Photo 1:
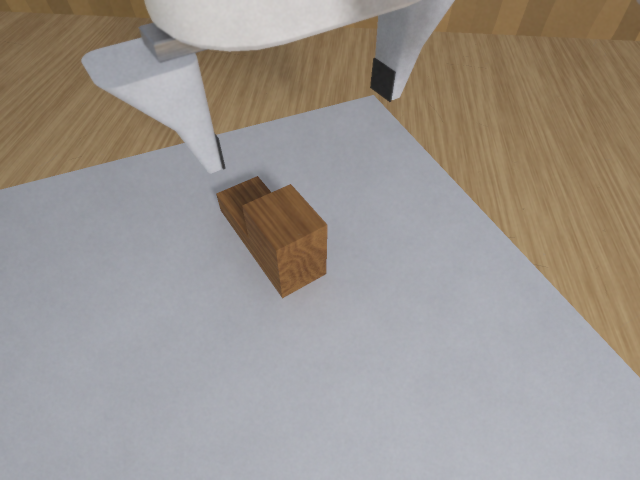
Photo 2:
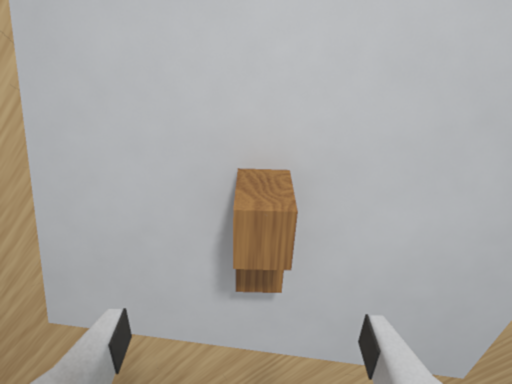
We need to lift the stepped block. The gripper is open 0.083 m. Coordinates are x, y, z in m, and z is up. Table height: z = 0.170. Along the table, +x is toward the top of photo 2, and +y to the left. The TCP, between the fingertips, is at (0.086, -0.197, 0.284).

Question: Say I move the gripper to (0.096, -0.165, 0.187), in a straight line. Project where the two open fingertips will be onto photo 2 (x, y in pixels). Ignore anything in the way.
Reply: (123, 173) and (266, 178)

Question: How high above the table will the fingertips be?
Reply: 0.017 m

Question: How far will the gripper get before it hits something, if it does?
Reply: About 0.070 m
